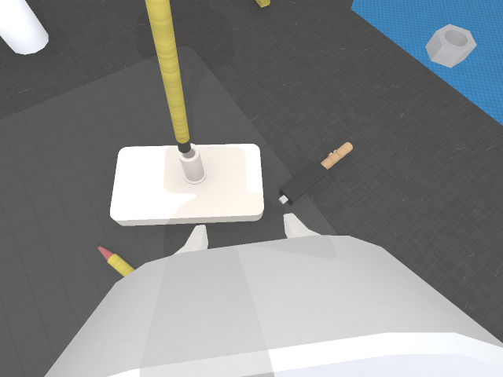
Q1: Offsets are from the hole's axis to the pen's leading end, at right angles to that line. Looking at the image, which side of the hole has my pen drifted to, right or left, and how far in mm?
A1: Left, 1.8 mm
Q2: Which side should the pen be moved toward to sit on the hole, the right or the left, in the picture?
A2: right
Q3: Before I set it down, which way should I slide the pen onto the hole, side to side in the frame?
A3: Right
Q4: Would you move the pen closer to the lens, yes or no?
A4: No
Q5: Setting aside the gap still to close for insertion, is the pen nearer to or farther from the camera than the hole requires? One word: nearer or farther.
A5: nearer
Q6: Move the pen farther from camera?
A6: Yes
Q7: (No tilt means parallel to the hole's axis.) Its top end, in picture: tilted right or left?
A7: right
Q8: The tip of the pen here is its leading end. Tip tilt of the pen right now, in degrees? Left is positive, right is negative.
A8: +4°
